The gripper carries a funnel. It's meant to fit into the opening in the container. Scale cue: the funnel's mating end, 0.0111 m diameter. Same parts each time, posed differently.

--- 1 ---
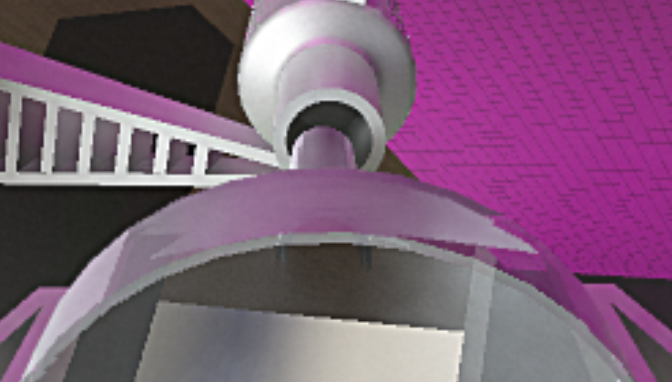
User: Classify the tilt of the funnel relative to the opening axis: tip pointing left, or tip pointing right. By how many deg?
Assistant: 0.0 degrees
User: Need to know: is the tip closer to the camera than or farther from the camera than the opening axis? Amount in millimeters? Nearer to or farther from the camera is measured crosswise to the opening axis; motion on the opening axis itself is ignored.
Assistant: 1.4 mm farther
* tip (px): (322, 155)
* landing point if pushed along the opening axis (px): (322, 150)
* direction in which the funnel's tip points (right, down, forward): [0.01, -0.27, 0.96]

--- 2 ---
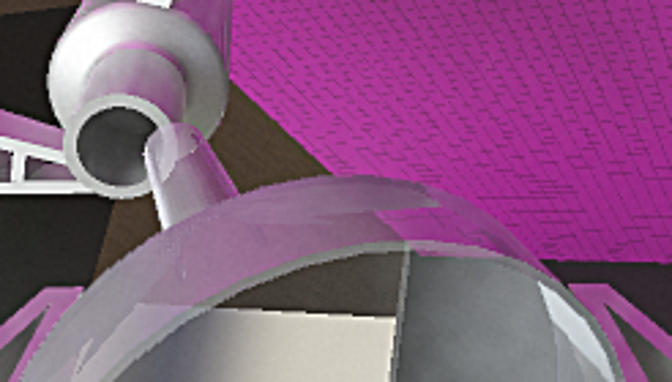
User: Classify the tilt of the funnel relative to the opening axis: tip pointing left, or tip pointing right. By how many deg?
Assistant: 14.7 degrees left
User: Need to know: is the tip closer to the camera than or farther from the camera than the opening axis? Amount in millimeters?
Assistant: 2.8 mm closer
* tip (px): (175, 151)
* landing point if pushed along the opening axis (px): (177, 140)
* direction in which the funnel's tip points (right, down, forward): [-0.31, -0.30, 0.90]

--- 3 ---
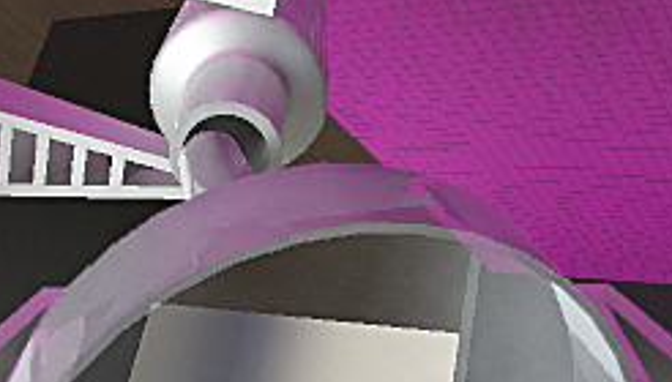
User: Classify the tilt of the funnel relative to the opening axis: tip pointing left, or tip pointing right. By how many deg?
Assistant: 13.9 degrees left
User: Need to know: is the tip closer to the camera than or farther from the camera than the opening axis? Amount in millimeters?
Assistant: 0.5 mm farther
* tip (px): (210, 160)
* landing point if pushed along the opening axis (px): (211, 154)
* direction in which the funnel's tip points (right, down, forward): [-0.23, -0.26, 0.94]
